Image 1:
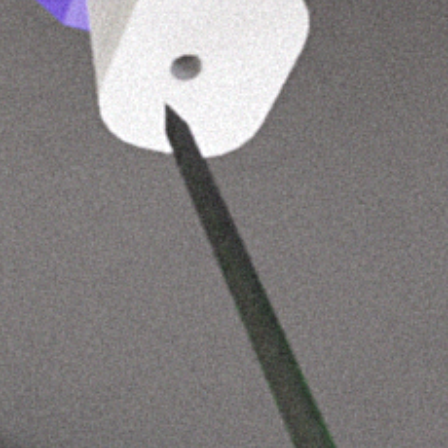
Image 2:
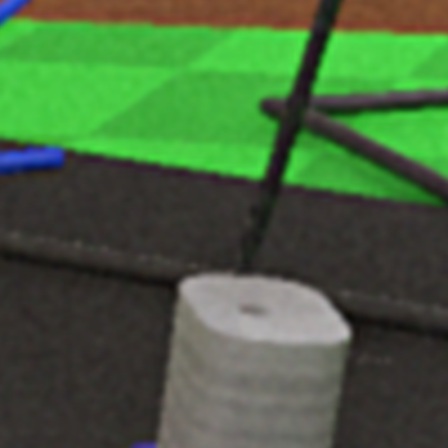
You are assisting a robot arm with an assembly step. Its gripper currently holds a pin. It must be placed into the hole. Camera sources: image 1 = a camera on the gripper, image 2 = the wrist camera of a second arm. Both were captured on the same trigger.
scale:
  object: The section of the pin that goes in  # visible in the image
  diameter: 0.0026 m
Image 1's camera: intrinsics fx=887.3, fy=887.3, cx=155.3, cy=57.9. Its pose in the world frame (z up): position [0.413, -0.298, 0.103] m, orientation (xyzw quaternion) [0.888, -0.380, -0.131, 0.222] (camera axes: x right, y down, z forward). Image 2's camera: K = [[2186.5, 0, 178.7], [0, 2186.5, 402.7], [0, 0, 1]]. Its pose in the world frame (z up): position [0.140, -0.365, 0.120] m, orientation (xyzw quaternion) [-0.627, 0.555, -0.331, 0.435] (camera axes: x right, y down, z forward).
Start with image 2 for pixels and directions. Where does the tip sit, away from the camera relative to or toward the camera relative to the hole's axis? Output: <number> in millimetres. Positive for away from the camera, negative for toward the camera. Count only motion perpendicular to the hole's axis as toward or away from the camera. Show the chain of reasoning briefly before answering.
Image 2: tip at (241, 273), hole at (254, 310)
Image 1: tip at (165, 103), hole at (187, 69)
Let g be the gap along the axis, d the offset away from image 2's camera, and s the offset to the right in image 2
s ≈ -2.1 mm
In image 2 it looks 4.0 mm out along the axis: 0.95 g + 0.31 d = 4.0
In image 1 it looks -2.9 mm across the axis (right is positive): 0.79 d + 0.62 s = -2.9
Solving: g = 4.9 mm, d = -2.0 mm
So: -2.0
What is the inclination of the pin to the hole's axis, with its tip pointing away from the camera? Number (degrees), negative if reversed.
-2
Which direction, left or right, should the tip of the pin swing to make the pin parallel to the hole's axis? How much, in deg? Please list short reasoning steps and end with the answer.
Tip at (241, 273)
30 mm back along its center line: (322, 28)
If it were straight, that would be at (280, 19)
The difference has a component of 42.2 px right
At about 8.93 px/mm, that's 42.2 / 8.93 = 4.7 mm
Its rear end leans asin(4.7 / 30) = 9° that way, so its tip points left
So: Right, 9°
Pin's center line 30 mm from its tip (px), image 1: (281, 369)
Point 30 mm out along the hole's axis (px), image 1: (252, 297)
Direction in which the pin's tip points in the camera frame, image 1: [-0.27, -0.60, 0.76]
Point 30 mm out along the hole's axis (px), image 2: (293, 61)
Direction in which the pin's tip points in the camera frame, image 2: [-0.29, 0.90, 0.33]
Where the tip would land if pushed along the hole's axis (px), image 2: (235, 312)
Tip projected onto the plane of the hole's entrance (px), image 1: (158, 74)
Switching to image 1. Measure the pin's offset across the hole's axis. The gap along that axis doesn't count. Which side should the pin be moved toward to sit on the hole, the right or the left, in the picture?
right
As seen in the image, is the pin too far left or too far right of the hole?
Too far left
